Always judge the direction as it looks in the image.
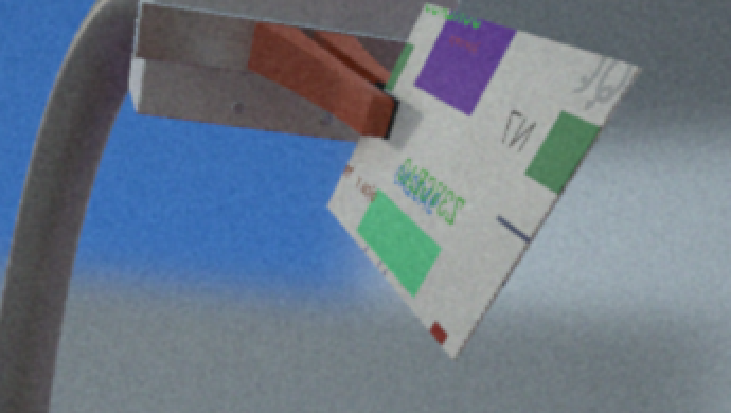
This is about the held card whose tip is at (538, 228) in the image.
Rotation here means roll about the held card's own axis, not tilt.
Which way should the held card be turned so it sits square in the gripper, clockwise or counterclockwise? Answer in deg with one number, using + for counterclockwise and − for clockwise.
11.5
